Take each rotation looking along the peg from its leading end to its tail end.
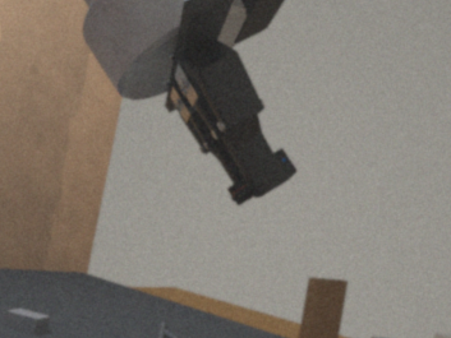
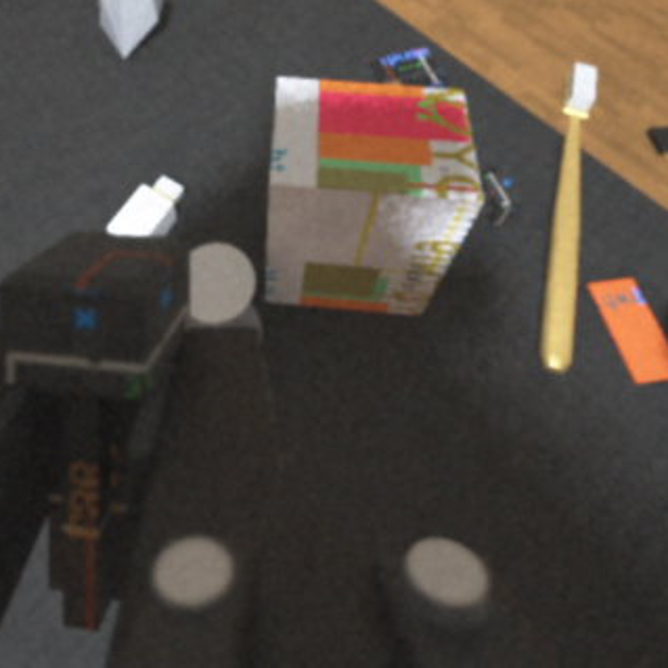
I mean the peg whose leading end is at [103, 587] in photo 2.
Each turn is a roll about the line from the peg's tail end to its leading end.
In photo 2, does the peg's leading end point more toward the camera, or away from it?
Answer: away

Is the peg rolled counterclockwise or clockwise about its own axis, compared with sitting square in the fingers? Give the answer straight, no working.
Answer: counterclockwise

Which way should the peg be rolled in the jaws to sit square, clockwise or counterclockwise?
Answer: clockwise
